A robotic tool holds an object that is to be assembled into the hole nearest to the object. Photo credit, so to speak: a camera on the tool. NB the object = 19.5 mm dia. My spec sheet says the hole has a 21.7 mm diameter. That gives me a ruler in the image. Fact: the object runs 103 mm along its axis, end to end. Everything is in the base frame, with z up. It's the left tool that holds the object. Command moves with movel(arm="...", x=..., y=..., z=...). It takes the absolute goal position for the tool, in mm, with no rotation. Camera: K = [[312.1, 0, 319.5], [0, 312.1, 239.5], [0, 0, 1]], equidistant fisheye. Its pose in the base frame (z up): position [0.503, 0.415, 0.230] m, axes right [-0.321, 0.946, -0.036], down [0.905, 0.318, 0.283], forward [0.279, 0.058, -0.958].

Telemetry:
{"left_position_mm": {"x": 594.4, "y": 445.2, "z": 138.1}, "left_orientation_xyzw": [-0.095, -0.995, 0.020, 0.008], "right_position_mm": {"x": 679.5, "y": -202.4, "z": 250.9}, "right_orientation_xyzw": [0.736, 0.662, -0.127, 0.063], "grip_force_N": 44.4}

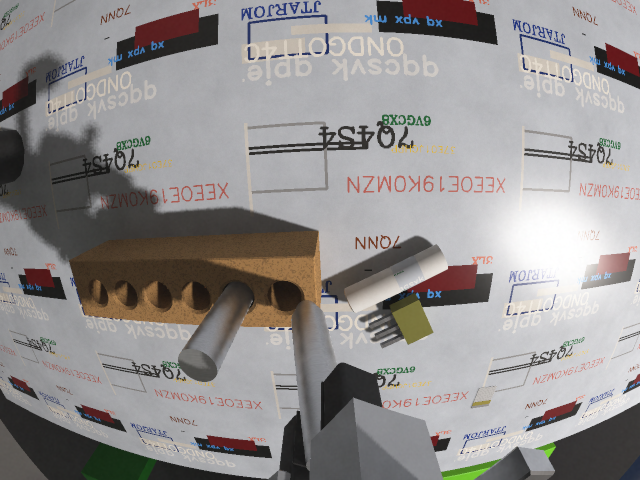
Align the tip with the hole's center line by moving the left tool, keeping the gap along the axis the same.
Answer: movel(arm="left", x=596.2, y=430.5, z=138.1)
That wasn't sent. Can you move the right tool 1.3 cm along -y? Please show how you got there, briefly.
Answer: Now at {"x": 679.5, "y": -202.4, "z": 250.9}
Move by {"x": 0.0, "y": -13.0, "z": 0.0}
x: 679.5 + 0.0 = 679.5
y: -202.4 - 13.0 = -215.4
z: 250.9 + 0.0 = 250.9
Answer: movel(arm="right", x=679.5, y=-215.4, z=250.9)
